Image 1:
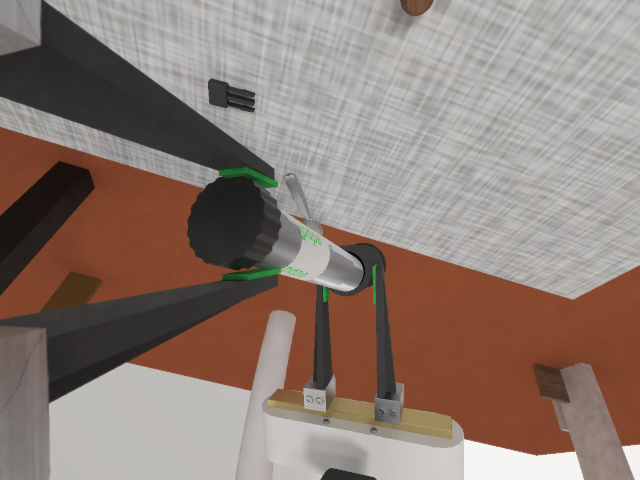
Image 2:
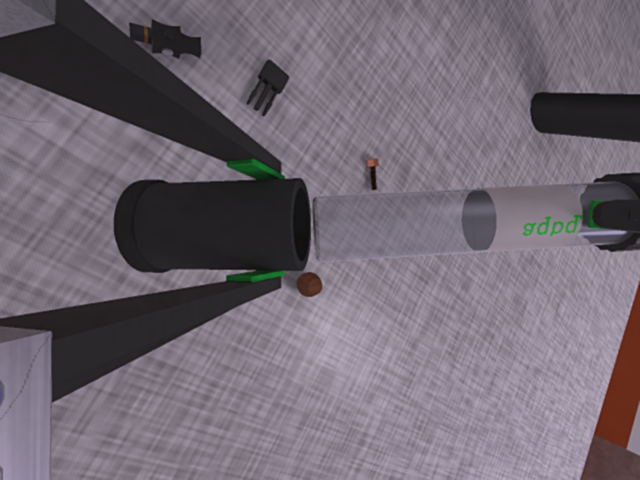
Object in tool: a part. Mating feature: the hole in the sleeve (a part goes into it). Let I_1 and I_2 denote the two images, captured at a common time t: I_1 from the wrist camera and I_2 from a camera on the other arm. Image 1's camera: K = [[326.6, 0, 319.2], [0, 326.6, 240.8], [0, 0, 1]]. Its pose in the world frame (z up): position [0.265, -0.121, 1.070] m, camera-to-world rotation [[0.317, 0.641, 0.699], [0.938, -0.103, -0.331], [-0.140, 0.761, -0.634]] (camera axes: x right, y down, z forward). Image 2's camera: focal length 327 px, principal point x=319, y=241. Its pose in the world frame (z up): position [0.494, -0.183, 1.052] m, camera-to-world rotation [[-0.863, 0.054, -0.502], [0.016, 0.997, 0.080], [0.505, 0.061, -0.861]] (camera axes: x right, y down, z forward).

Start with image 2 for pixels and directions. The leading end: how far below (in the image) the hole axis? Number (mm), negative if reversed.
1.8
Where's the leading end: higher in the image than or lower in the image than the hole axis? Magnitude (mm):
1.8 mm lower
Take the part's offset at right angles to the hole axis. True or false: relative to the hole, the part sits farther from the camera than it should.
False
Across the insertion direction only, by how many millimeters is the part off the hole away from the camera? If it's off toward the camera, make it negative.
-1.2 mm
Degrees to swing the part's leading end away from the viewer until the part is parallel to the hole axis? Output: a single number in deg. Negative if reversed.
13
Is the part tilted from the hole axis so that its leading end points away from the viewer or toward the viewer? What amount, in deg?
13° toward
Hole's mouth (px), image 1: x=345, y=270
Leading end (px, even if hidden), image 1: x=345, y=273
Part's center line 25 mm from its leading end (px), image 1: x=332, y=267
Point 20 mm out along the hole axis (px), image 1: x=336, y=273
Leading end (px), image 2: x=314, y=229
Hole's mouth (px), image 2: x=302, y=224
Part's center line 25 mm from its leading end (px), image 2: x=381, y=225
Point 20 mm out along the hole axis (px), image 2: x=355, y=224
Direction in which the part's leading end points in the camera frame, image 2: [-1.00, 0.06, -0.06]
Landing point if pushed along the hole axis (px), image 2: x=301, y=229
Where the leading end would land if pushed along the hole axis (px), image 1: x=347, y=272
